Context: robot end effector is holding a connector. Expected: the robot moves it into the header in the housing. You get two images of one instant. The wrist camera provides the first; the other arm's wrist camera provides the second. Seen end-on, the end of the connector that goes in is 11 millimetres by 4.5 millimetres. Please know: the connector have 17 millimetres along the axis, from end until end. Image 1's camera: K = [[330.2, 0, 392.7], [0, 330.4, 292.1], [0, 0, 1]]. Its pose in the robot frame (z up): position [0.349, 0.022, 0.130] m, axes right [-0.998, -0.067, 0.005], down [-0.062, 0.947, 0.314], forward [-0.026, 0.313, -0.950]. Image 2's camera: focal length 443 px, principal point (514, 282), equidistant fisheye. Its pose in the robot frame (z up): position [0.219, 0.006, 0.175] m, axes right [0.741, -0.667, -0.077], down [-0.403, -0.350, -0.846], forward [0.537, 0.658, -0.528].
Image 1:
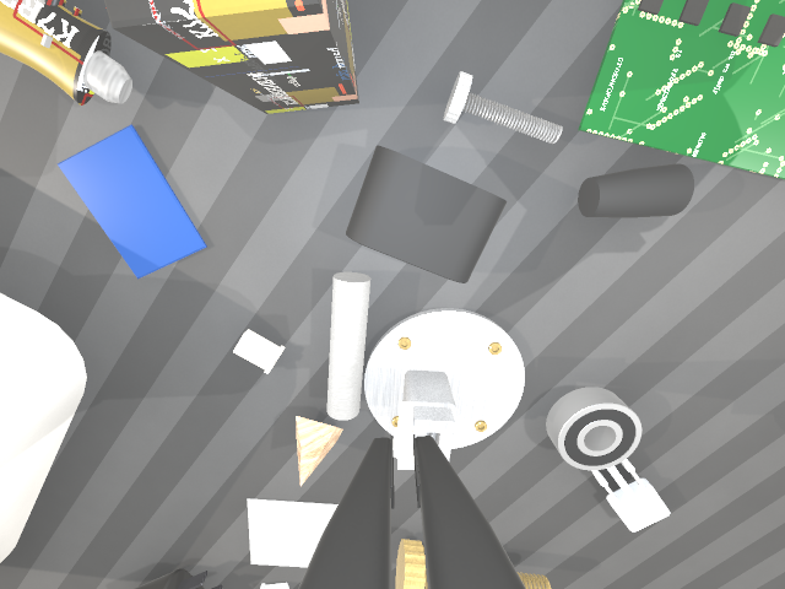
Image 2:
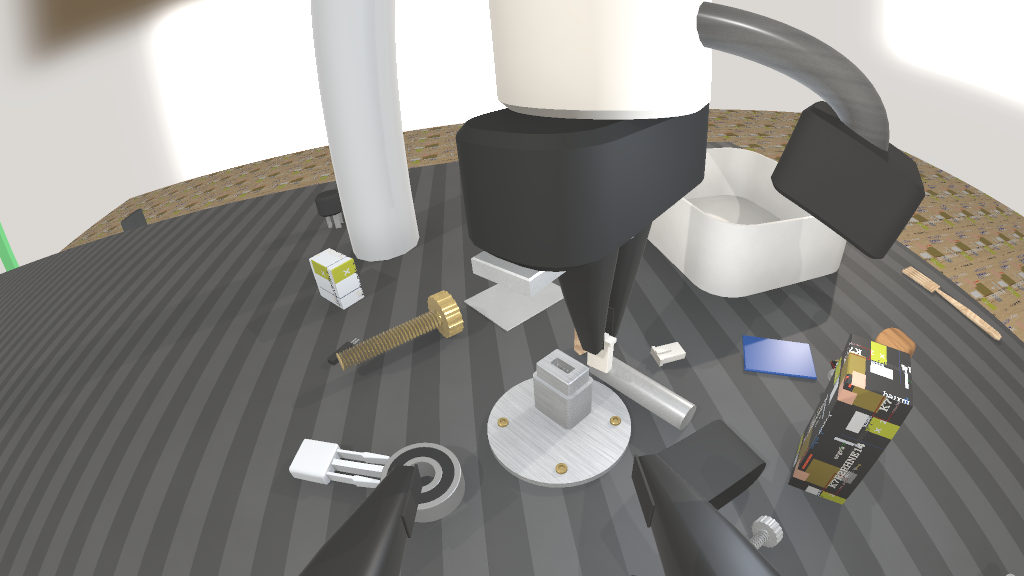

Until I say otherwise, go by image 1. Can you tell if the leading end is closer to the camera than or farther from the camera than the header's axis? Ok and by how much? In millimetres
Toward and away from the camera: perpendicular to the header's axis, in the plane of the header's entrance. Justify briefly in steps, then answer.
Image 1: leading end at (406, 413), header at (431, 445)
Image 2: leading end at (599, 366), header at (562, 365)
Let g be the gap along the axis, d the offset away from image 1's camera, and s the offset to the right in image 1
s ≈ -7.5 mm
In image 1 it looks -11.0 mm out along the axis: 0.69 g + 0.72 d + 0.03 s = -11.0
In image 2 it looks 16.9 mm across the axis (right is positive): -0.84 d - 0.55 s = 16.9
Solving: g = 0.3 mm, d = -15.2 mm
Answer: Closer, 15.2 mm
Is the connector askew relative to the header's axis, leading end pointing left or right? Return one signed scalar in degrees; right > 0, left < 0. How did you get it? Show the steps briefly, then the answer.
Leading end at (406, 413)
10 mm back along its center line: (405, 435)
If it were straight, that would be at (408, 434)
The difference has a component of 2.3 px left
At about 3.13 px/mm, that's 2.3 / 3.13 = 0.7 mm
Its tail end leans asin(0.7 / 10) = 4° that way, so its leading end points right
Answer: 4
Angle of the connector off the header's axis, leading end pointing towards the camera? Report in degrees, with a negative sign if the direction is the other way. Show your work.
If it were straight, the connector would be seen about 38° from end-on
It's seen about 40° from end-on
Its tail end leans 40 - 38 = 2° farther from the camera, so its leading end points closer to the camera
Answer: 2
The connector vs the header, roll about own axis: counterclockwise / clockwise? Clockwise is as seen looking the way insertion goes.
Counterclockwise
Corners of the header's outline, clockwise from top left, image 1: (426, 432), (440, 433), (436, 458), (423, 458)
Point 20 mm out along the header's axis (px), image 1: (439, 495)
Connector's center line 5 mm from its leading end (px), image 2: (599, 358)
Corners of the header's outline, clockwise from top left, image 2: (549, 362), (557, 357), (575, 368), (568, 374)
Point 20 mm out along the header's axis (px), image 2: (562, 332)
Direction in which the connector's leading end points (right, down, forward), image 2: [0.05, 0.88, 0.47]
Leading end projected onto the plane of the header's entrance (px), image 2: (599, 367)
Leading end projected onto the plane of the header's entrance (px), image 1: (406, 412)
